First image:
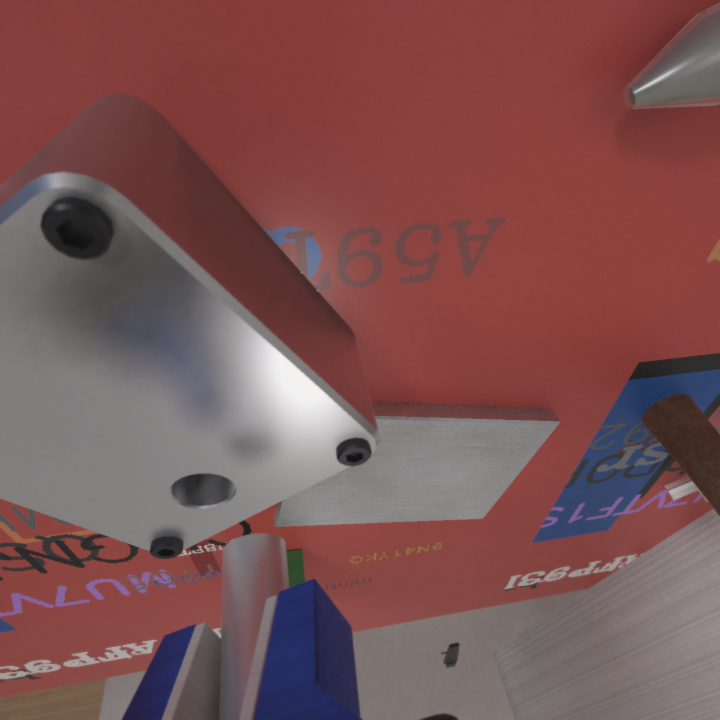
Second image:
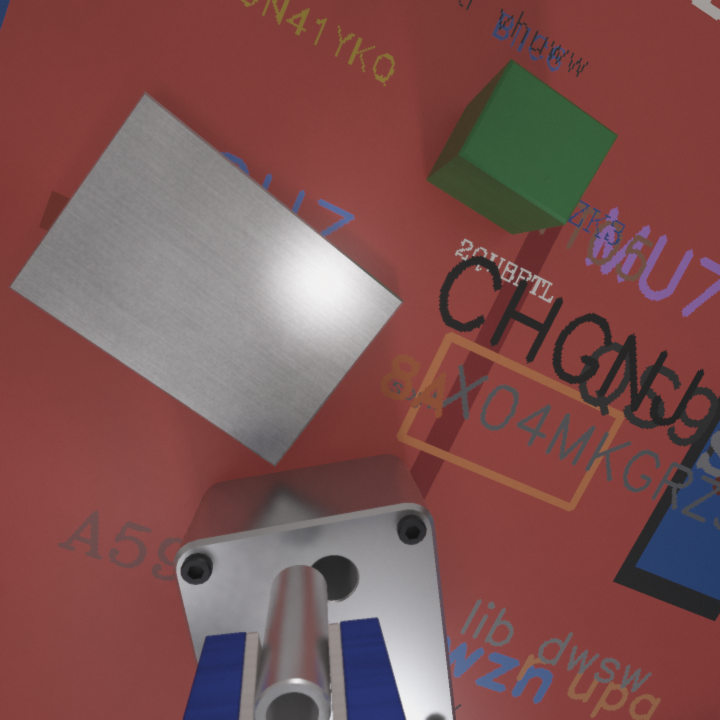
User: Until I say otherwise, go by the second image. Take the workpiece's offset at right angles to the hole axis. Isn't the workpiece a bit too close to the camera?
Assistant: Yes
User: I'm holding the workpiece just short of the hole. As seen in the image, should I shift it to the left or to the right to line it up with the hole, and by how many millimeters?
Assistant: To the right, 6.8 mm
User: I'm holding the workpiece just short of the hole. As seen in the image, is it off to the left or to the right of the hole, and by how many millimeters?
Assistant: To the left, 6.8 mm
